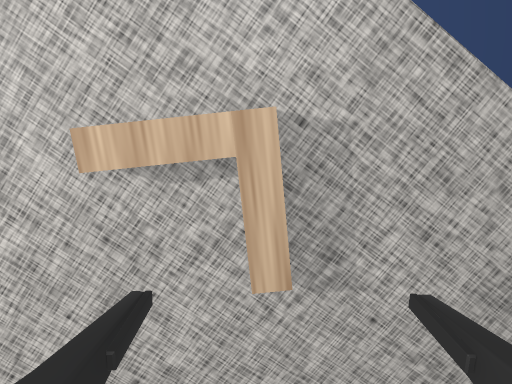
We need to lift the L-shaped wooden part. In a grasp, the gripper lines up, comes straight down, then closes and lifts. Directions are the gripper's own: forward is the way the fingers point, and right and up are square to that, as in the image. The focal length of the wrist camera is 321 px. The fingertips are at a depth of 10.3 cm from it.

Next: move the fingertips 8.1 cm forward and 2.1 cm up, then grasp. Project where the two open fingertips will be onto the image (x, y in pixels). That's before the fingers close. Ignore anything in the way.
[195, 185] and [342, 187]

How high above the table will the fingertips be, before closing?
1.0 cm

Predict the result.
It's held firmly, and lifts cleanly.
